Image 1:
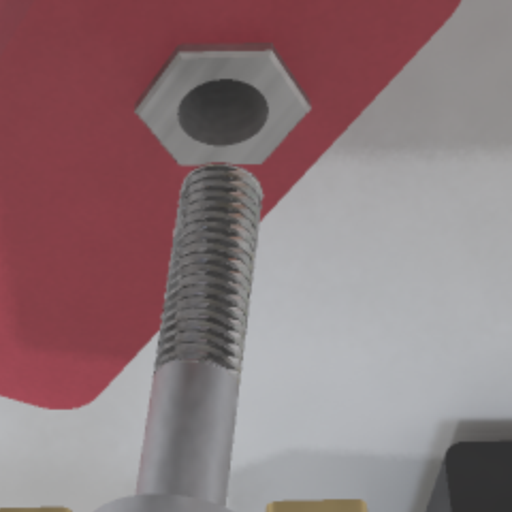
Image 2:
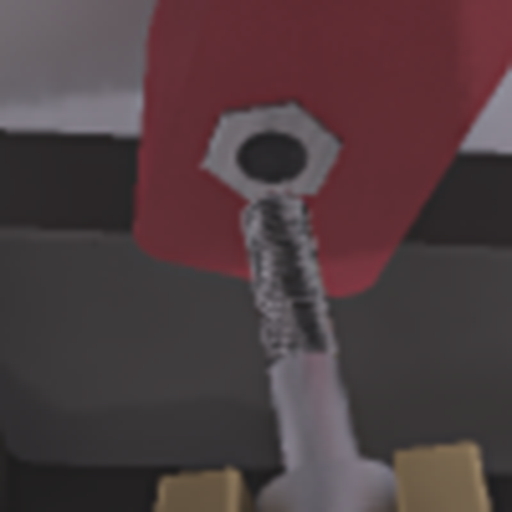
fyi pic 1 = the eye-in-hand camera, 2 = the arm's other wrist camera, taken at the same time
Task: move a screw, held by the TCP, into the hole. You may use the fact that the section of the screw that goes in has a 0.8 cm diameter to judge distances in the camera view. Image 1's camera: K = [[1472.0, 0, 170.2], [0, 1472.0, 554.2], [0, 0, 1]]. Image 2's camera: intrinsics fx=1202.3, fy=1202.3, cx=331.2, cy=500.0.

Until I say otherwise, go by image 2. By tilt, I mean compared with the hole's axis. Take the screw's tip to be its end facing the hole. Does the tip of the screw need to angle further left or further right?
Further right

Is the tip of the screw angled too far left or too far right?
Too far left

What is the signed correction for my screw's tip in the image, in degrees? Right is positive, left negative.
8°
